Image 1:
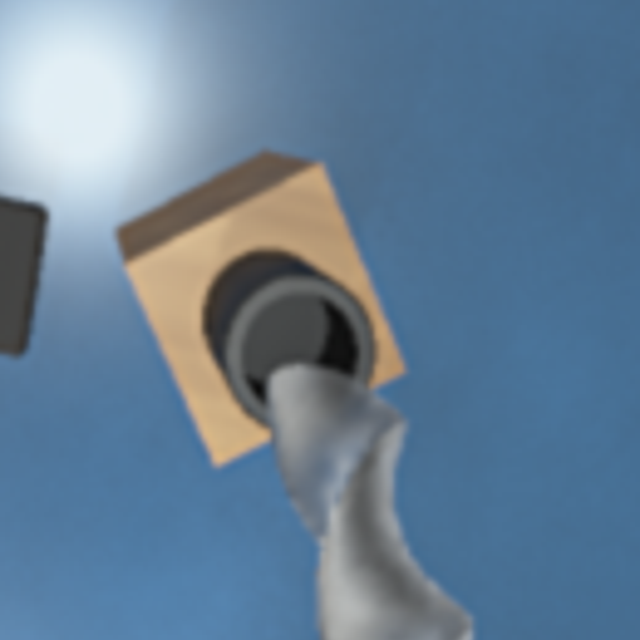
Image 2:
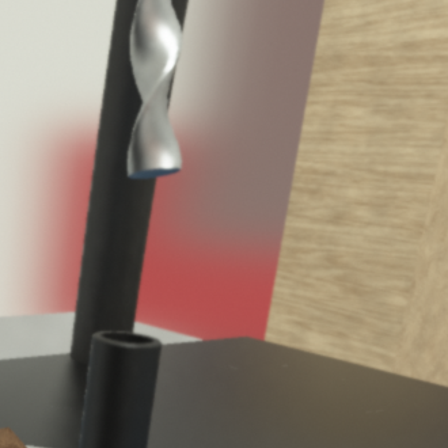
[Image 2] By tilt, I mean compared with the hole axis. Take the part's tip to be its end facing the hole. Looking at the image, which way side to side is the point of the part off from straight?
Right

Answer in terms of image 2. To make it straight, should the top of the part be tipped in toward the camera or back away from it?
It should be tipped 22 degrees in toward the camera.

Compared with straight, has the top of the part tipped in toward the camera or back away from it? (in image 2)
It has tipped 22 degrees back away from the camera.

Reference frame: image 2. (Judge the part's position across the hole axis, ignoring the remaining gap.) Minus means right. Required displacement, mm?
1 mm

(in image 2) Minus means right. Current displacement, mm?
-1 mm
